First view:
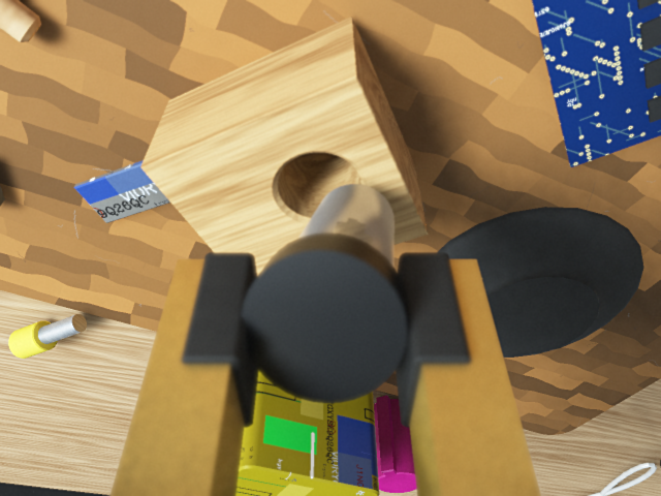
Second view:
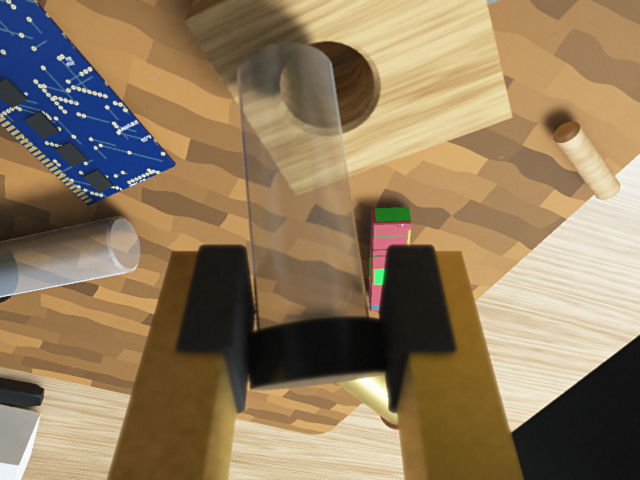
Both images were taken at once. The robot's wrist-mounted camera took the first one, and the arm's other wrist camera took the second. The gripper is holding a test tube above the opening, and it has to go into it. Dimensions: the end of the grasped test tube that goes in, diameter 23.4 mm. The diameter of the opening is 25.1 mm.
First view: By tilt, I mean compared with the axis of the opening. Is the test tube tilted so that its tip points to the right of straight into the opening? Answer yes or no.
yes

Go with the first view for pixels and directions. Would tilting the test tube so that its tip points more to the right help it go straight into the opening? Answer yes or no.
no

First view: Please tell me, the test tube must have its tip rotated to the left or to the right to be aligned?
To the left.

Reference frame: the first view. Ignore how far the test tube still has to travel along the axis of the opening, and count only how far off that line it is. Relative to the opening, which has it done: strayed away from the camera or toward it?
away

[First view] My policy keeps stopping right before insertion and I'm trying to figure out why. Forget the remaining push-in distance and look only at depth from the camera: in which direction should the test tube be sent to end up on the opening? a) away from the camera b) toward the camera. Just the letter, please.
b

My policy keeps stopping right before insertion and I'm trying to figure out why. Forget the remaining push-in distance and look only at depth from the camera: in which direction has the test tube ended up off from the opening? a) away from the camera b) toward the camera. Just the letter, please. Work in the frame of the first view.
a

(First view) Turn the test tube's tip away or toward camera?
toward

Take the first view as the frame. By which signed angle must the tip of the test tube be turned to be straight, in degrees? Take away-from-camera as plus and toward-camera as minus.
-27.6°

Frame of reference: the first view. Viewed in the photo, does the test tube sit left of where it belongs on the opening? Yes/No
No
